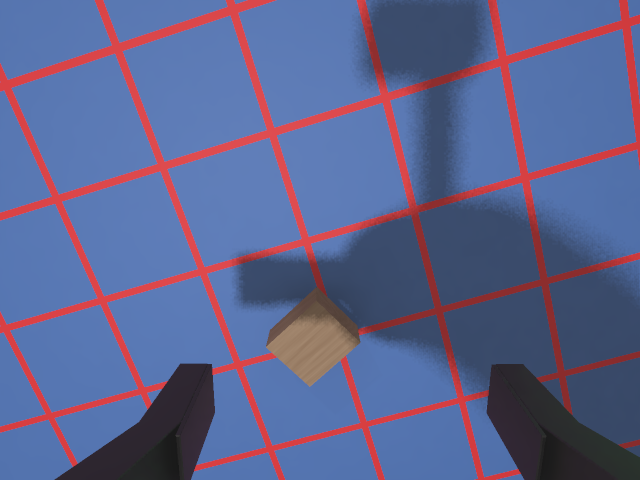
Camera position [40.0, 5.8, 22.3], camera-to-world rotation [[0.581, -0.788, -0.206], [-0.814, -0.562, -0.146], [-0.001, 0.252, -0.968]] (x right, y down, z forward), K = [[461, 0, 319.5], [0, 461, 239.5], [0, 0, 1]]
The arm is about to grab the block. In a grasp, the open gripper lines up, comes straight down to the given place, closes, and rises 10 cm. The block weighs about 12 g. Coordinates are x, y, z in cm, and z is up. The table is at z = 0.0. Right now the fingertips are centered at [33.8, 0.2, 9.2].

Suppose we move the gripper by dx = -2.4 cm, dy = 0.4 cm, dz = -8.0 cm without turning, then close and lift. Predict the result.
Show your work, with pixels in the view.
Open fingertips: [217, 328] and [394, 328]
Their height above the table: 1.2 cm
Way in: clear.
The fingers overlap it by 0.7 cm from their tips.
Width at the pads: 4.5 cm
Once gripped, the pads press on it head-on.
Weight: about 12 g
Center of mass: [313, 336], 0.5 cm horizontally from the middle of where it's gripped
The pads can hold that.
Answer: It's held firmly, and lifts cleanly.

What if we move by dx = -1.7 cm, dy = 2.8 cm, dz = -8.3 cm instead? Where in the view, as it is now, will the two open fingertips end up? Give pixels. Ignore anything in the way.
[184, 288] and [362, 289]

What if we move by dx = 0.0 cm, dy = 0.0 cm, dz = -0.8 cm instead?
[219, 374] and [480, 375]

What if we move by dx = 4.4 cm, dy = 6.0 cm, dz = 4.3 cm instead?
[20, 188] and [480, 189]

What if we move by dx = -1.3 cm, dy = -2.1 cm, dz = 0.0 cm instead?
[246, 447] and [510, 448]

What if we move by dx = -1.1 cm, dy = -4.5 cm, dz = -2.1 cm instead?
[310, 437] and [539, 438]

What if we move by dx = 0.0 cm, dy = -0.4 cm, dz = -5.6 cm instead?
[250, 321] and [450, 321]

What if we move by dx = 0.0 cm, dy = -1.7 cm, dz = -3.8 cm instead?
[270, 357] and [488, 357]

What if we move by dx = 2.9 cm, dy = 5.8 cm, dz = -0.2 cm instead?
[100, 210] and [400, 210]
